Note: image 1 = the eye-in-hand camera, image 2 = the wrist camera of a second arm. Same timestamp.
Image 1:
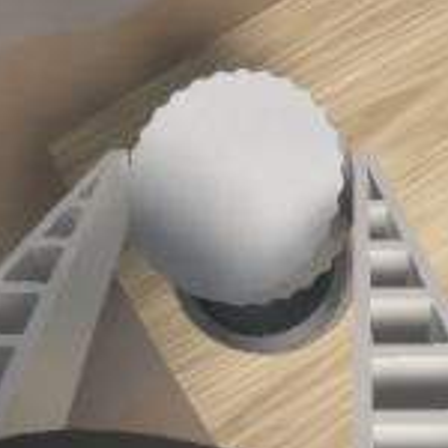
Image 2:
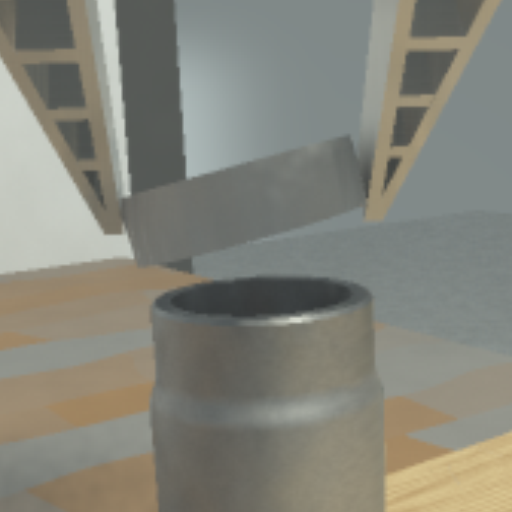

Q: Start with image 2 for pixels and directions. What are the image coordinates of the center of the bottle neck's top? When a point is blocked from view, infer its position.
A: [262, 295]

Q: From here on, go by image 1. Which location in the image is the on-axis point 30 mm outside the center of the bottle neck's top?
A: [242, 253]

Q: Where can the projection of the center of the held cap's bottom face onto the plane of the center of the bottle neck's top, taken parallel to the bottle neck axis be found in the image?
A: [257, 201]

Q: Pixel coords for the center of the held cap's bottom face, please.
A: [251, 195]

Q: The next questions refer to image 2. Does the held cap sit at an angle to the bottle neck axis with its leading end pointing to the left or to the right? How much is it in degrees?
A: Right, 13°

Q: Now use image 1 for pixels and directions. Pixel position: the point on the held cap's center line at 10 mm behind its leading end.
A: [237, 186]

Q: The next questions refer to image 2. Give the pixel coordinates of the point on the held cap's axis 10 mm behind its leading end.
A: [241, 194]

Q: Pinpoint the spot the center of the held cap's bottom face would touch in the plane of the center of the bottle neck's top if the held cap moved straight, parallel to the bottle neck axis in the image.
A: [255, 282]

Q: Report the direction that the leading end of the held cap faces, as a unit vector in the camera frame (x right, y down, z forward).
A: [0.26, 0.94, 0.20]

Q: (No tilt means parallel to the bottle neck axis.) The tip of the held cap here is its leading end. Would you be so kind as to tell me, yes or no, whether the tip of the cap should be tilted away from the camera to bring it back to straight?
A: Yes

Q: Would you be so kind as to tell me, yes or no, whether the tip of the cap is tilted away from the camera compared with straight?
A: No

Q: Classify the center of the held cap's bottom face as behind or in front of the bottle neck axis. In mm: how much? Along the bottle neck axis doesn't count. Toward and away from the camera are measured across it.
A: Behind, 16 mm

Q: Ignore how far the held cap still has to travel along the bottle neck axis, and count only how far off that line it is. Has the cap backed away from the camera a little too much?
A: Yes

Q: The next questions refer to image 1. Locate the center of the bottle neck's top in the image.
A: [258, 260]

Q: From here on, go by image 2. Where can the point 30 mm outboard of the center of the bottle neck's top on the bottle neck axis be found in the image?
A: [255, 165]

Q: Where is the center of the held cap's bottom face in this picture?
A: [253, 233]

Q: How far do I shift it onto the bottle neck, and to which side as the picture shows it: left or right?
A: 1 mm to the right

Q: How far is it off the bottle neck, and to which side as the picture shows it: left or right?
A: 1 mm to the left

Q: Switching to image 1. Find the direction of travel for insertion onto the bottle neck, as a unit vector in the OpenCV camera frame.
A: [0.00, 0.15, 0.99]

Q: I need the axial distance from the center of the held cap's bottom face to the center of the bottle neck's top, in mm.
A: 12 mm

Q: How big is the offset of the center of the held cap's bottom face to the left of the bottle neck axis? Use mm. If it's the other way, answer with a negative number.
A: 1
